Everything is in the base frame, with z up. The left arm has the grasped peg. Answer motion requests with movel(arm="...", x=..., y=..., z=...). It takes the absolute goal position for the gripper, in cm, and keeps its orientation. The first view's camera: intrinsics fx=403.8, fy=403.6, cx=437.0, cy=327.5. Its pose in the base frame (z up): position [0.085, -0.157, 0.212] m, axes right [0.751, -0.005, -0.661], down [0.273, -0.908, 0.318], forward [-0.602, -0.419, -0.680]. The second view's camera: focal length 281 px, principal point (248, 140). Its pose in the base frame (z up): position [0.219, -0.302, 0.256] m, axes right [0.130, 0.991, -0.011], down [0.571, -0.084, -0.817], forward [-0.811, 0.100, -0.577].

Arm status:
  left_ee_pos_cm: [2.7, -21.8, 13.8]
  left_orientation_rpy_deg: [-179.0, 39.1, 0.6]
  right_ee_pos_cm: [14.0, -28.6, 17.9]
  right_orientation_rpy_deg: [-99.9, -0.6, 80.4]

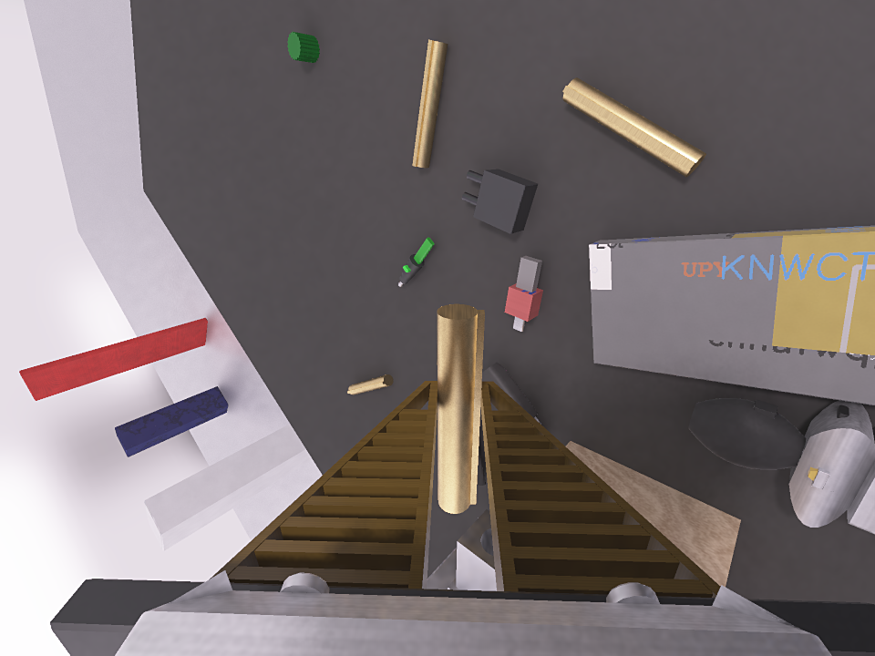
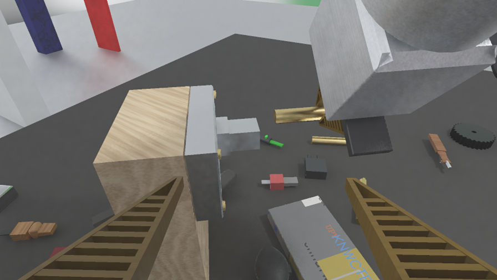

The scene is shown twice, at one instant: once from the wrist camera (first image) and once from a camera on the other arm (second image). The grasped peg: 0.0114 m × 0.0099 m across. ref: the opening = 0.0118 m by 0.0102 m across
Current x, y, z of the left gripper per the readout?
[2.7, -21.8, 13.8]
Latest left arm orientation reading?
[-179.0, 39.1, 0.6]
